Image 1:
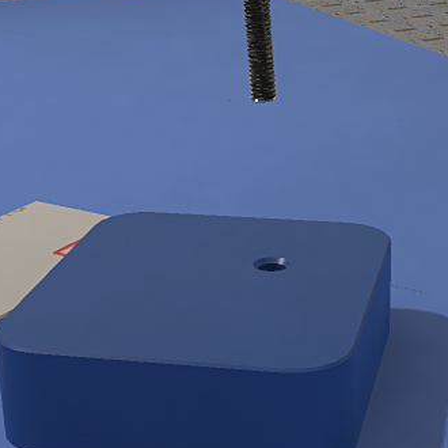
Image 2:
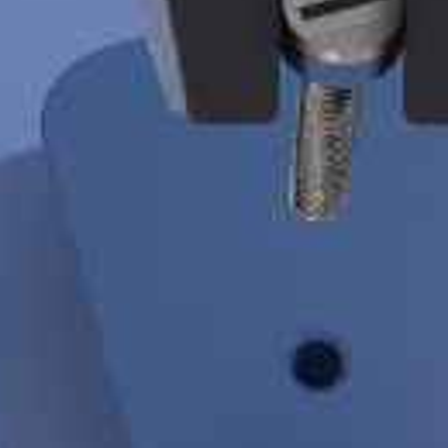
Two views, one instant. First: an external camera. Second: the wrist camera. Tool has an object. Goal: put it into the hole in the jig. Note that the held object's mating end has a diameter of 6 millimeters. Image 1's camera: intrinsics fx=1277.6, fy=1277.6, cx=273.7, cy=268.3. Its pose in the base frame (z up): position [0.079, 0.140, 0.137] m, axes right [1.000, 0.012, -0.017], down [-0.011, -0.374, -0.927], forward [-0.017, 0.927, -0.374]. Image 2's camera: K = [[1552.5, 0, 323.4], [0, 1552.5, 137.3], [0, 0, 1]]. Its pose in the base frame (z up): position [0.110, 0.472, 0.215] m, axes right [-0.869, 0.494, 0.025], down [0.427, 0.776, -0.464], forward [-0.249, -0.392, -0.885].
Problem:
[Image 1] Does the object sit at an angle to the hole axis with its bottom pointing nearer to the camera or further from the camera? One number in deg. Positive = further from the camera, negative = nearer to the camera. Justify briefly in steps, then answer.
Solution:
If it were straight, the object would be seen about 76° from end-on
It's seen about 75° from end-on
Its top leans 76 - 75 = 1° nearer to the camera, so its bottom points further from the camera
Final answer: 1
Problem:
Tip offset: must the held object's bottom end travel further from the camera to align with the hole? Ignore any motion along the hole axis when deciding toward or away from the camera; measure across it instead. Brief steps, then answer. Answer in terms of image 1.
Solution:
Image 1: bottom at (263, 99), hole at (271, 264)
Image 2: bottom at (316, 197), hole at (317, 360)
Let g be the gap along the axis, d the offset away from image 1's camera, and s the offset to the right in image 1
s ≈ -1.1 mm
In image 1 it looks 36.0 mm out along the axis: 0.93 g + 0.37 d = 36.0
In image 2 it looks 17.0 mm out along the axis: 0.33 g - 0.78 d - 0.53 s = 17.0
Solving: g = 40.3 mm, d = -4.0 mm
Final answer: Yes
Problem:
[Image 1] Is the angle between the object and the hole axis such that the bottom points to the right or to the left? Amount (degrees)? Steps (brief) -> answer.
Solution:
Bottom at (263, 99)
20 mm back along its center line: (256, 7)
If it were straight, that would be at (261, 7)
The difference has a component of 4.8 px to the left
At about 4.7 px/mm, that's 4.8 / 4.7 = 1.0 mm
Its top leans asin(1.0 / 20) = 3° that way, so its bottom points to the right
Final answer: Right, 3 degrees
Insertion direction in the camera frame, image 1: [0.02, 0.93, 0.37]
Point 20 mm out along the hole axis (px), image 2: (320, 302)
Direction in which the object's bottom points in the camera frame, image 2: [-0.07, 0.49, 0.87]
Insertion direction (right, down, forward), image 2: [-0.03, 0.46, 0.89]
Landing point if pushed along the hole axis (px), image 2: (309, 332)
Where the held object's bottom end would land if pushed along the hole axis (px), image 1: (267, 270)
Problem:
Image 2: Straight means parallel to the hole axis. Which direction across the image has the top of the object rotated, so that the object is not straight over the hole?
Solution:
Right
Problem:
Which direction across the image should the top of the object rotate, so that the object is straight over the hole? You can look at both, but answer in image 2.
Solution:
Left
